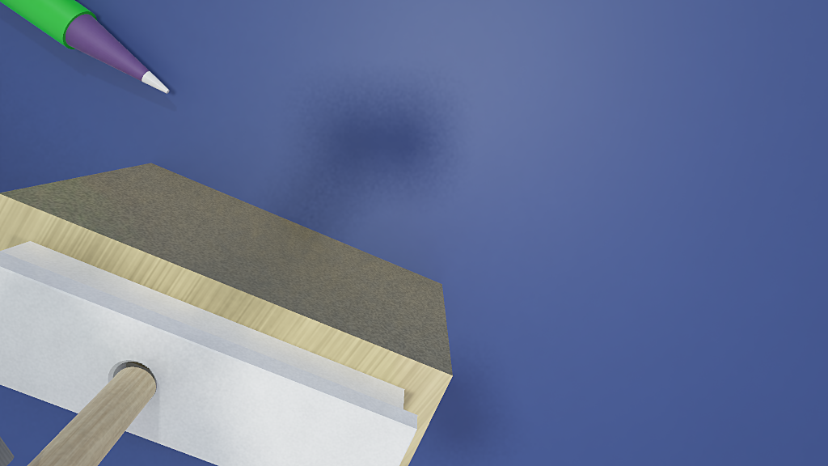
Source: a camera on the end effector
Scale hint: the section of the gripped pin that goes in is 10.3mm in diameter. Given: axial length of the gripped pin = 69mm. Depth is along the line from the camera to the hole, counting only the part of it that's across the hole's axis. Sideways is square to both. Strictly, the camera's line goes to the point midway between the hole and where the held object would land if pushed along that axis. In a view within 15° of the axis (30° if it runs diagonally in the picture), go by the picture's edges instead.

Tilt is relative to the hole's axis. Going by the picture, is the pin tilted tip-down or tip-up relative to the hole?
tip-up

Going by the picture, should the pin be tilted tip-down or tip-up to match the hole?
tip-down

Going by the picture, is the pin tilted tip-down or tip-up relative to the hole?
tip-up

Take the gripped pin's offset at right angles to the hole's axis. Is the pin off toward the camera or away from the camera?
toward the camera

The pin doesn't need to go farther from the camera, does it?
Yes, it does.
